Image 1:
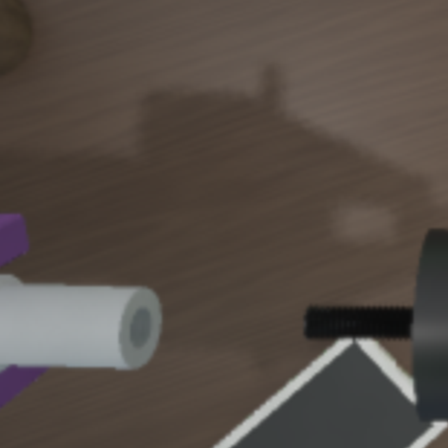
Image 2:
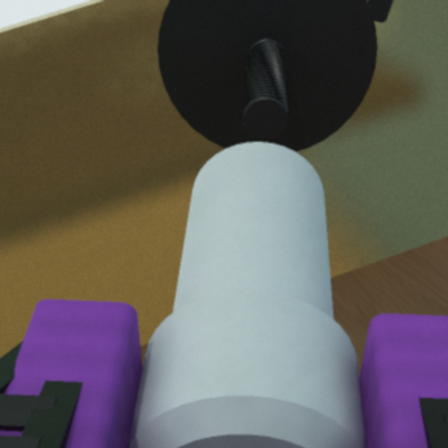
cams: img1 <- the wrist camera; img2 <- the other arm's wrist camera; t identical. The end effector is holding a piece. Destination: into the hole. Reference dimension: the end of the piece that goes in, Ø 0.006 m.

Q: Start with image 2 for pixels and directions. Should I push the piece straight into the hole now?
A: Not yet. Move the piece 4.6 mm to the near side. Then guide it straight in.

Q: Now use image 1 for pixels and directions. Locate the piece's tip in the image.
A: (308, 322)

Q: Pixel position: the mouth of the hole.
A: (141, 327)

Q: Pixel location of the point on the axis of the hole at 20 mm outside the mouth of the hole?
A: (265, 331)

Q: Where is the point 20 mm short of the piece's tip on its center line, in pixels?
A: (428, 323)

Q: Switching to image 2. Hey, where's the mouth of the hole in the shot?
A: (257, 200)

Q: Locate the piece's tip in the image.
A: (265, 119)

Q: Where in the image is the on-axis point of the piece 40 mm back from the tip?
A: (267, 12)

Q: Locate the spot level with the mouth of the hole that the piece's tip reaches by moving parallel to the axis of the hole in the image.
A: (261, 239)

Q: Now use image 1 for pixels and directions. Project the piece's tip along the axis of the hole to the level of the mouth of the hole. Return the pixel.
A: (155, 317)
